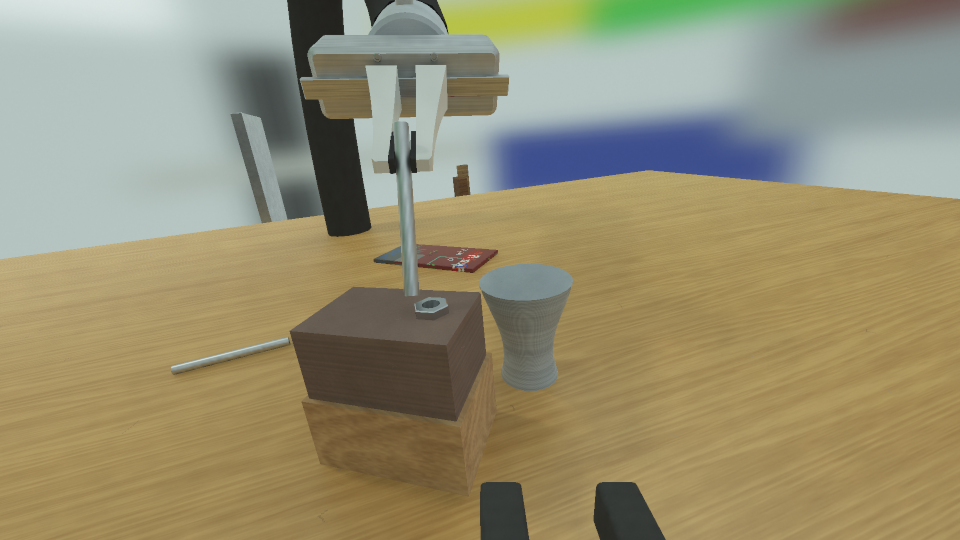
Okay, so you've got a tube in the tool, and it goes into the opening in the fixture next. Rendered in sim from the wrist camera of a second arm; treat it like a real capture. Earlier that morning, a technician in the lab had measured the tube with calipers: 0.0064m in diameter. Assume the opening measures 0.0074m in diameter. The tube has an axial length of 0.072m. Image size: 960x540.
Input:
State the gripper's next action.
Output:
Swing the tube's back end 5° left and 19° to the near side, pivoting on its tip. Move the tube 7.1 mm right and 4.8 mm to the near side. Then guide it straight in.
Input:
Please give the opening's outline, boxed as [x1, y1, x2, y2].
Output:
[421, 300, 439, 308]
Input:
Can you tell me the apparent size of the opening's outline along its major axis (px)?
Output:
18
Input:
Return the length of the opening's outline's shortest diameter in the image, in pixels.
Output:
8
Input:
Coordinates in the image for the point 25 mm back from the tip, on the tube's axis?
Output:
(407, 235)
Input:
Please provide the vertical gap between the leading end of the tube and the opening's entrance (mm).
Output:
3.1
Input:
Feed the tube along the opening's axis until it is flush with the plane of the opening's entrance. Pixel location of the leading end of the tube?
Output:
(412, 302)
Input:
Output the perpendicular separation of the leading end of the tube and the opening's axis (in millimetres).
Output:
8.6
